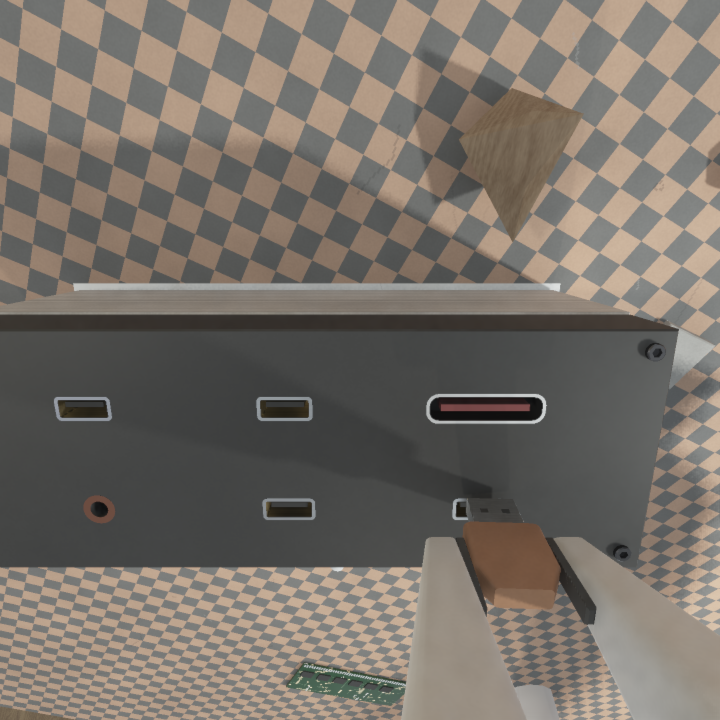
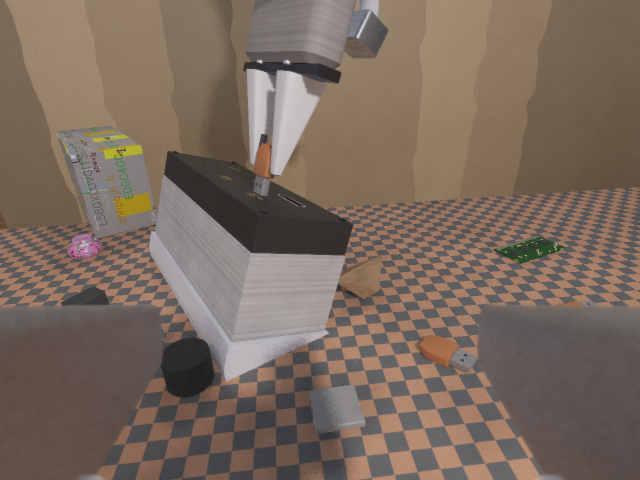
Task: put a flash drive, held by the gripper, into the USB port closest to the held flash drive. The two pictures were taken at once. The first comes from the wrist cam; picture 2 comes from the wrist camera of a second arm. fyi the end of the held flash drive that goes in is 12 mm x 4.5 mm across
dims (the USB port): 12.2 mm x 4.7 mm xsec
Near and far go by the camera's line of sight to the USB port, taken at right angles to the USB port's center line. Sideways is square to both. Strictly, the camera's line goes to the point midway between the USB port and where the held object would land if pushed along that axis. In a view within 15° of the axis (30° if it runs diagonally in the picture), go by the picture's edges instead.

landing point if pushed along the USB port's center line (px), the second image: (259, 197)
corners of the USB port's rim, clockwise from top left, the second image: (247, 193), (253, 193), (262, 199), (255, 198)
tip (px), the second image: (260, 194)
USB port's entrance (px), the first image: (478, 509)
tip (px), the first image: (489, 505)
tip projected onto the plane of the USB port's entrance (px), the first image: (487, 501)
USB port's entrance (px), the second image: (254, 196)
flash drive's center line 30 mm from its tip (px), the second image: (268, 147)
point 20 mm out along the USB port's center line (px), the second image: (261, 165)

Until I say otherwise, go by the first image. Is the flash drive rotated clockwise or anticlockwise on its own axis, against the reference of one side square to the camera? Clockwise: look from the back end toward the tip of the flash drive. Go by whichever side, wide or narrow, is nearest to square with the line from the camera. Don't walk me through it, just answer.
clockwise
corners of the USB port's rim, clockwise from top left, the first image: (456, 501), (502, 501), (501, 517), (455, 517)
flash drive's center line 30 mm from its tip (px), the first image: (521, 591)
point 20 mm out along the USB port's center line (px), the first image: (500, 559)

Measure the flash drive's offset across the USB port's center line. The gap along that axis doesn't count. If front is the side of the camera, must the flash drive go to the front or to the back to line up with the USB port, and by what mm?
To the back, 1.4 mm.

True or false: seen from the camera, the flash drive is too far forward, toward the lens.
True
